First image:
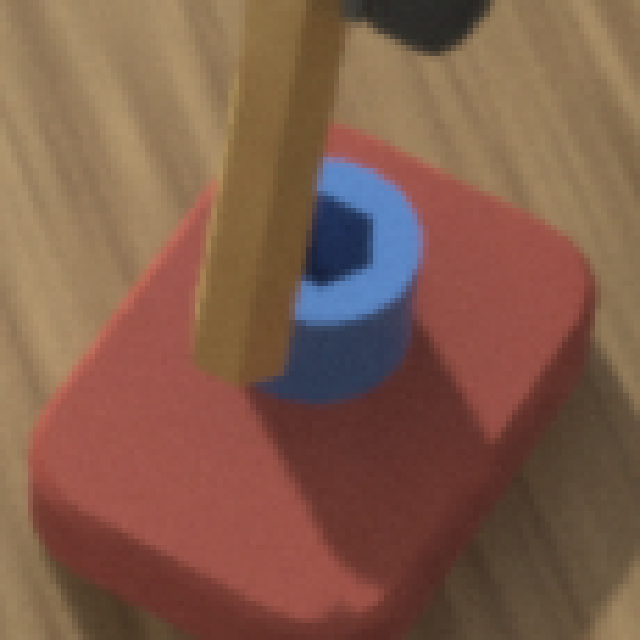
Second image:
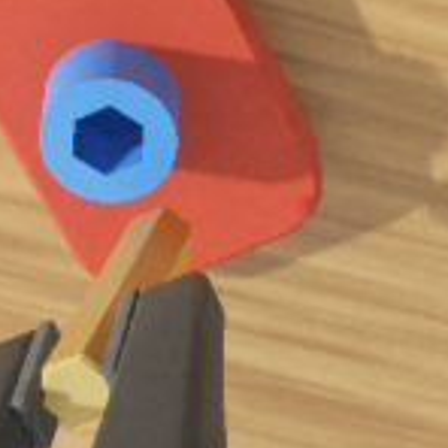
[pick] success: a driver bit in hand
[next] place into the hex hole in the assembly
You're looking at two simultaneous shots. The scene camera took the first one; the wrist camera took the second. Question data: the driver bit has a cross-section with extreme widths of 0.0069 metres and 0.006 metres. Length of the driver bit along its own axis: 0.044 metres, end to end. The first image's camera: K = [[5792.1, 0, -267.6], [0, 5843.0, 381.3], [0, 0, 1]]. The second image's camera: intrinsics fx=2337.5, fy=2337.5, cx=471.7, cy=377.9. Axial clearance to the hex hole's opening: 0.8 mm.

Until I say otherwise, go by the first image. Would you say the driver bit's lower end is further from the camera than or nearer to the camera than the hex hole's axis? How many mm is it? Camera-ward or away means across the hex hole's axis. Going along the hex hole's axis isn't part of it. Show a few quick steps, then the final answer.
The first image: tip at (236, 355), hex hole at (320, 239)
The second image: tip at (162, 237), hex hole at (108, 141)
Let g be the gap along the axis, d the offset away from the first image's camera, and s the offset to the right in the first image
s ≈ -4.8 mm
In the first image it looks -7.9 mm out along the axis: 0.58 g + 0.81 d + 0.01 s = -7.9
In the second image it looks 8.8 mm out along the axis: 0.44 g - 0.47 d - 0.76 s = 8.8
Solving: g = 0.8 mm, d = -10.2 mm
So: nearer, 10.2 mm

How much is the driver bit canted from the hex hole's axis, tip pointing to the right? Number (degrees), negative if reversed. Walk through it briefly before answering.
Tip at (236, 355)
20 mm back along its center line: (278, 119)
If it were straight, that would be at (250, 170)
The difference has a component of 24.3 px to the right
At about 16.25 px/mm, that's 24.3 / 16.25 = 1.5 mm
Its tail end leans asin(1.5 / 20) = 4° that way, so its tip points to the left
So: -4

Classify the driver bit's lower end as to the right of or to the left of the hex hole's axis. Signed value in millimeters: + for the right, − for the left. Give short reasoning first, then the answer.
Tip at (236, 355), hex hole at (320, 239)
Gap along the axis ≈ 0.8 mm
Pushed straight in, it lands at (236, 363)
Its miss has a component of 74.4 px to the left
Scale that way ≈ 15.47 px/mm
Offset = 74.4 / 15.47 = 4.8 mm
So: -4.8

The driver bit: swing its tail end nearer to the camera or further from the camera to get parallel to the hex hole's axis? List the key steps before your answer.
If it were straight, the driver bit would be seen about 35° from end-on
It's seen about 48° from end-on
Its tail end leans 48 - 35 = 13° further from the camera, so its tip points nearer to the camera
So: nearer

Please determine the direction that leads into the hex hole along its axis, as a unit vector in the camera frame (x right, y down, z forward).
[0.03, 0.56, 0.83]

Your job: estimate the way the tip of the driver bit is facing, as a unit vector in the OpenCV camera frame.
[-0.07, 0.72, 0.69]

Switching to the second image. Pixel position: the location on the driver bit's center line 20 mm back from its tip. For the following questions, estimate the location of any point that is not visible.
(127, 301)

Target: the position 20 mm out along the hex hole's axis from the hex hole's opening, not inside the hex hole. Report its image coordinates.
(98, 240)

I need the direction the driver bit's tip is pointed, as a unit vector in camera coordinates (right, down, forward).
[0.03, -0.35, 0.94]

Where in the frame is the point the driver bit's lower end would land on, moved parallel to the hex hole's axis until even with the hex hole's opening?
(162, 233)
